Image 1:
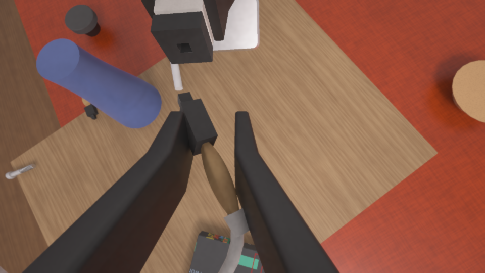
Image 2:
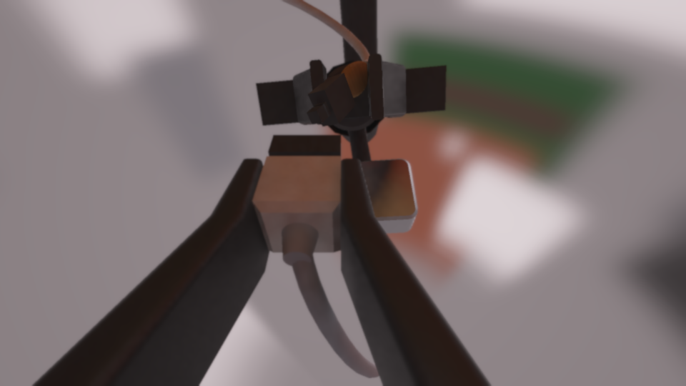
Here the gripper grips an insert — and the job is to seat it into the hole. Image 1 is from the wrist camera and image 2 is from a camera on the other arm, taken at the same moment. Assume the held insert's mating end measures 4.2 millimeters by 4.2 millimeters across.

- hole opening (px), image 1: [184, 48]
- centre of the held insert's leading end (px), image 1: [183, 96]
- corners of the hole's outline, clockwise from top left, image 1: [176, 44], [188, 43], [192, 52], [180, 52]
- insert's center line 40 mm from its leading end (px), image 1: [231, 206]
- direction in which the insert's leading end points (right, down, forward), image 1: [-0.43, -0.85, 0.29]
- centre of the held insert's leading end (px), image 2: [314, 117]
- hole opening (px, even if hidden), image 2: [310, 161]
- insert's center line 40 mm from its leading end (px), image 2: [363, 70]
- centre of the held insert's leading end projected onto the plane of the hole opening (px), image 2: [309, 153]
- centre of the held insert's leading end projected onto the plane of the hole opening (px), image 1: [187, 53]
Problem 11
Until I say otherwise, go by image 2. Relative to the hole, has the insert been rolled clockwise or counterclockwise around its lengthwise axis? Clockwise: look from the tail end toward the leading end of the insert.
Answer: clockwise
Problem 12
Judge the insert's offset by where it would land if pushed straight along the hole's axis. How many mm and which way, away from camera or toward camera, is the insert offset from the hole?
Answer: 2.5 mm toward the camera.
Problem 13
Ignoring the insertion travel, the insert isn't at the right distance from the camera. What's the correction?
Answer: Move it farther from the camera.
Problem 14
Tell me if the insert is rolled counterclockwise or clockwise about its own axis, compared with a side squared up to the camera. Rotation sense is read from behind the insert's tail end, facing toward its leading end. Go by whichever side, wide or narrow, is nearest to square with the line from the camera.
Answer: counterclockwise
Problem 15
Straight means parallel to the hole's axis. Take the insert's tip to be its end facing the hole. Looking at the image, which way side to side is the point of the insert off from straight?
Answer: Left
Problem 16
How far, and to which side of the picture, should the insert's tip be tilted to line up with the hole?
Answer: 25° to the right
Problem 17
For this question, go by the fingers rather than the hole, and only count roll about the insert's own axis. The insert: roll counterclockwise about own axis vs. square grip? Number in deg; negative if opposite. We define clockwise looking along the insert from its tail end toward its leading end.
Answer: -18
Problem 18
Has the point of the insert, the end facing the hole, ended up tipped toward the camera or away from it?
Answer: Away from it
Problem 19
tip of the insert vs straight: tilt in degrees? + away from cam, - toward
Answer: +5°
